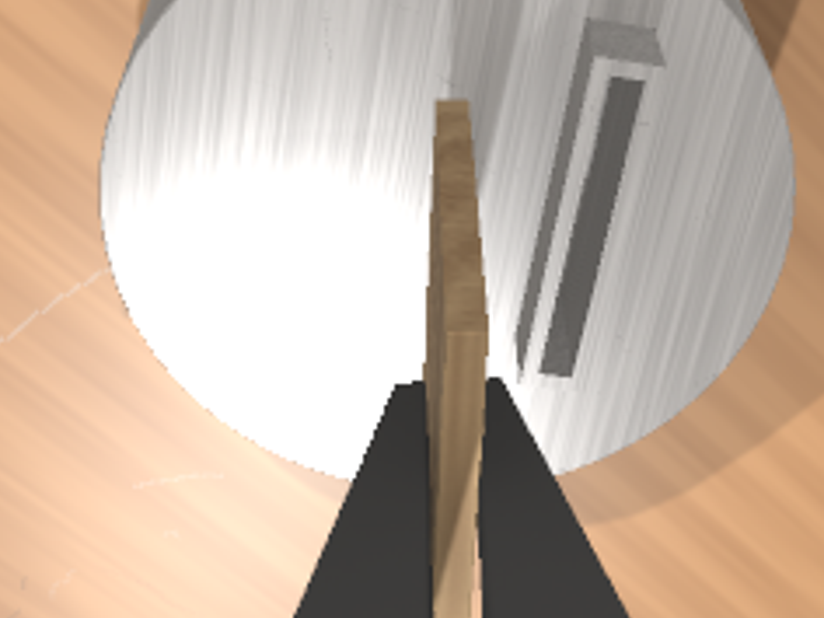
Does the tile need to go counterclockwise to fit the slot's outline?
No
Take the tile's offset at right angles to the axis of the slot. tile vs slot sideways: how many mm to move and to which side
20 mm, right
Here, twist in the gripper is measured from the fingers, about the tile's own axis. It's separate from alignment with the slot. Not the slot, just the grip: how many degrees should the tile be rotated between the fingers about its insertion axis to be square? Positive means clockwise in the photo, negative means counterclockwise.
-4.7°
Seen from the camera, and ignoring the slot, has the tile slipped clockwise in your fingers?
Yes
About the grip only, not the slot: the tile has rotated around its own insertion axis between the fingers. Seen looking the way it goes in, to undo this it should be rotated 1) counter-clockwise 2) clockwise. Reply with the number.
1
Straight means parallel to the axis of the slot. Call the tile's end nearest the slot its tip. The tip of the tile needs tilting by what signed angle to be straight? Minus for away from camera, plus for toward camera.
+3.0°
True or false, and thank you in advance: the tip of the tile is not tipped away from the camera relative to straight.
False
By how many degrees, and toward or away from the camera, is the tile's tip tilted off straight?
3.0 degrees, away from the camera.
